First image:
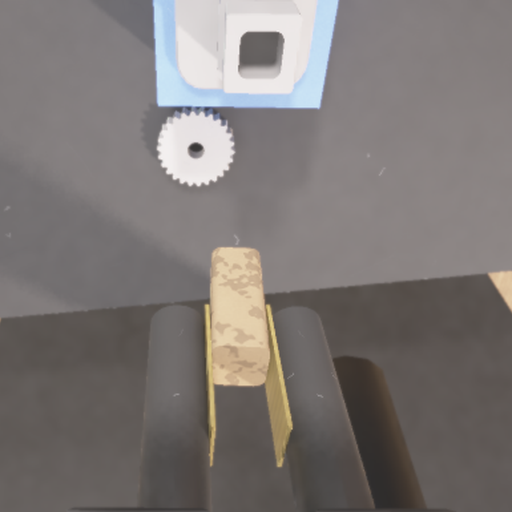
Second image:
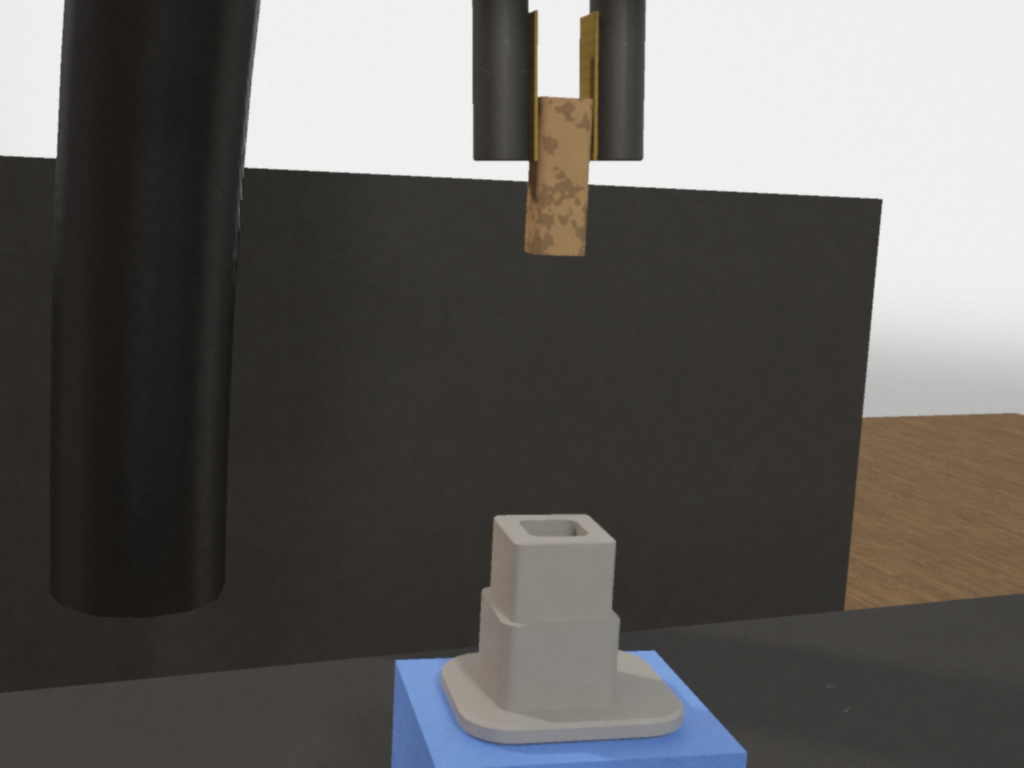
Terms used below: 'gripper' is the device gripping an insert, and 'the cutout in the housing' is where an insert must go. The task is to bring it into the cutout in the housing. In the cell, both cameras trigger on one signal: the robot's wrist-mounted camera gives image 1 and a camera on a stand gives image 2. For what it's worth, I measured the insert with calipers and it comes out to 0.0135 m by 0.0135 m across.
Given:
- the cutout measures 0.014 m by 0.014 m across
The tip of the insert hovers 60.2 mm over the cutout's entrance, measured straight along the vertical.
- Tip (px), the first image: (234, 267)
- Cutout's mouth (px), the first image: (260, 55)
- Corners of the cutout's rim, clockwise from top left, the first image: (240, 31), (285, 31), (279, 79), (237, 78)
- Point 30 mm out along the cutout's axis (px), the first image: (267, 87)
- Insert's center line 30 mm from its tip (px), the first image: (237, 341)
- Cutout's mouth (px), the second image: (553, 527)
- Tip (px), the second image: (554, 253)
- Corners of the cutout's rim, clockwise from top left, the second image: (516, 520), (574, 519), (591, 536), (531, 536)
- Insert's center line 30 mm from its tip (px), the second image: (560, 132)
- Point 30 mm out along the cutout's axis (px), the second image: (560, 399)
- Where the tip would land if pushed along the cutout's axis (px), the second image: (541, 485)
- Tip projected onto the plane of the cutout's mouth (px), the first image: (231, 170)

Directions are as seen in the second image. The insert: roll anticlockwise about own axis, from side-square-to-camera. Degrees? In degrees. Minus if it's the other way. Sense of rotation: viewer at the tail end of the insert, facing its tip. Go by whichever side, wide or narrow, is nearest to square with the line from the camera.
14.0

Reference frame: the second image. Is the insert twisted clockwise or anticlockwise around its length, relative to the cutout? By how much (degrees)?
Clockwise, 1.0°

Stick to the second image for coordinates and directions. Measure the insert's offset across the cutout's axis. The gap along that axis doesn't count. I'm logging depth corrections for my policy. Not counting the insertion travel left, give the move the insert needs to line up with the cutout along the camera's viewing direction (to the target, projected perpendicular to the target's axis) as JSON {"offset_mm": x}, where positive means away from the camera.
{"offset_mm": -40.1}

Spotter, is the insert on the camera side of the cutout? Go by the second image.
No
